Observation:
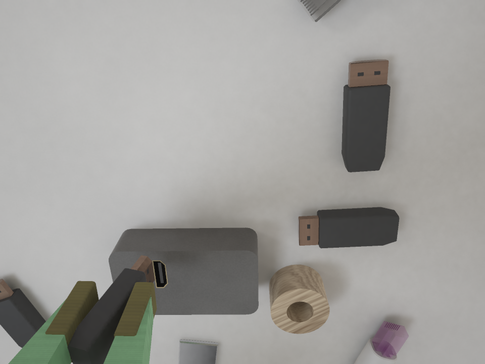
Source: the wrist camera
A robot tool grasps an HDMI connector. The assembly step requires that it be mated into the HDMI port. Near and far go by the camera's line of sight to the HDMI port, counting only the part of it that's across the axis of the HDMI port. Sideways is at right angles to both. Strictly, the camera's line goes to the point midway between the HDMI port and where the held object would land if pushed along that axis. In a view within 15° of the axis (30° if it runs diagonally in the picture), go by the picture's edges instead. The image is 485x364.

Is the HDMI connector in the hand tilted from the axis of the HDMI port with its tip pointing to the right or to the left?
right
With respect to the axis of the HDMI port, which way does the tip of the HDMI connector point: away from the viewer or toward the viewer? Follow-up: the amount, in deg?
toward, 9°
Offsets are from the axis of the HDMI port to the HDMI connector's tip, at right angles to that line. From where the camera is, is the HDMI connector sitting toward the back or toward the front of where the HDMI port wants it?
front
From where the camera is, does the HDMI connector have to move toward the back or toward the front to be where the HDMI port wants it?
back
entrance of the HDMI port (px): (160, 274)
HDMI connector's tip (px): (148, 269)
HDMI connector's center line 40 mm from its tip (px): (88, 352)
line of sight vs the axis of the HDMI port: 40°
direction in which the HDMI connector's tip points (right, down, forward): [0.27, -0.47, 0.84]
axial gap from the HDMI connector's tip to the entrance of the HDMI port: 11 mm
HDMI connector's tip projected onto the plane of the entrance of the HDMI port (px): (154, 253)
